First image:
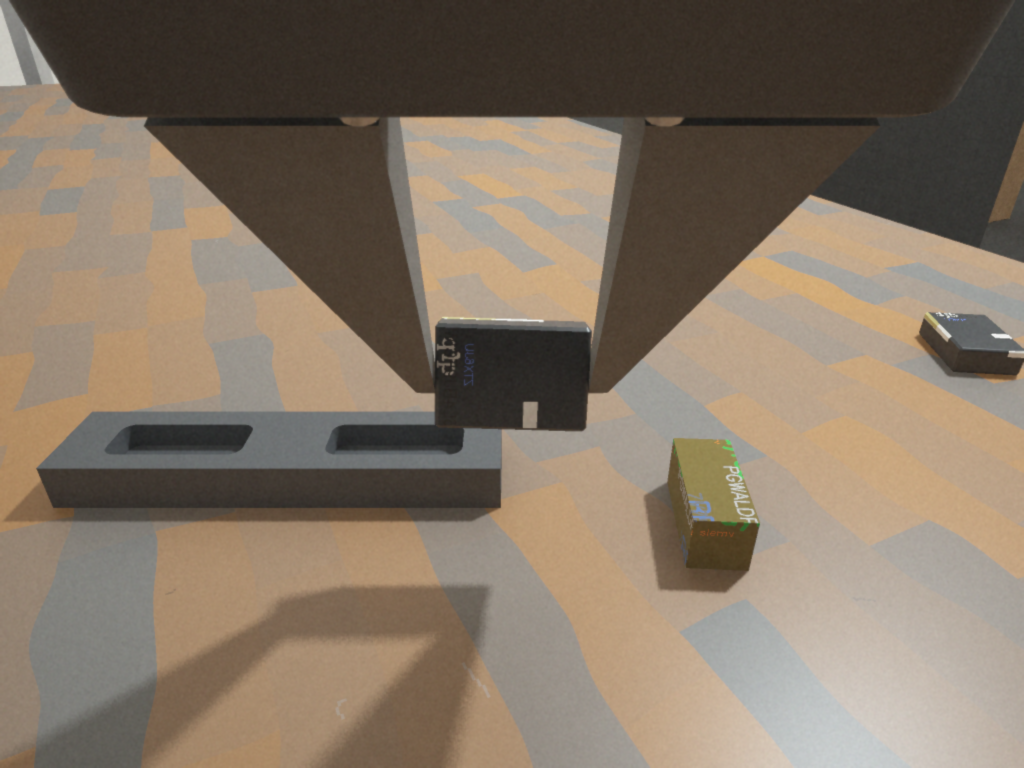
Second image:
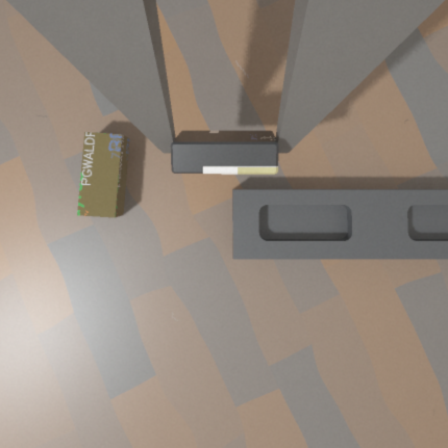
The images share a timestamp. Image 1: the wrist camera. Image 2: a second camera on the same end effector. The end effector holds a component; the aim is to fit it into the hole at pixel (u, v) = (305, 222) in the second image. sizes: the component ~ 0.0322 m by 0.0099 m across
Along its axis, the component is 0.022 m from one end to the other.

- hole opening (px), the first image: (396, 439)
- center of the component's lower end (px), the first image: (510, 423)
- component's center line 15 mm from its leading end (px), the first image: (512, 356)
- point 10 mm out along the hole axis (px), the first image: (392, 407)
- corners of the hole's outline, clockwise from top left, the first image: (334, 424), (465, 424), (461, 454), (322, 454)
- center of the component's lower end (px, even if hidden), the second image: (226, 144)
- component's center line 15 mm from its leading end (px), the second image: (225, 153)
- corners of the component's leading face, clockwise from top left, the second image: (182, 132), (271, 132), (271, 156), (182, 155)
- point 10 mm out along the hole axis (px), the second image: (310, 225)
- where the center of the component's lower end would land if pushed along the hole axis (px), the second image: (226, 149)
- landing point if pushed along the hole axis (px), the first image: (510, 509)
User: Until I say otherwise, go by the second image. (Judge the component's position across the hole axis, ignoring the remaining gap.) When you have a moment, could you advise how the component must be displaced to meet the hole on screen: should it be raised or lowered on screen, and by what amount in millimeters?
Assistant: Lowered, 29 mm
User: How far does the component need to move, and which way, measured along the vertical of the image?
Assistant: 29 mm toward the bottom
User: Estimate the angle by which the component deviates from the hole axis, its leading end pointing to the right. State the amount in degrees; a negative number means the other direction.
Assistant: 2
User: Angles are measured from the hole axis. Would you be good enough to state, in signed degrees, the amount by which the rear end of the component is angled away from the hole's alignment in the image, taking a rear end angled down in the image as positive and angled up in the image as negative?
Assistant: +16°
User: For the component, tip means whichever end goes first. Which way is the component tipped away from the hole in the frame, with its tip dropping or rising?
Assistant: rising
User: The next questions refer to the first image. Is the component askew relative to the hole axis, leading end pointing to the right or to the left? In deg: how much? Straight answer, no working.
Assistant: left, 4°
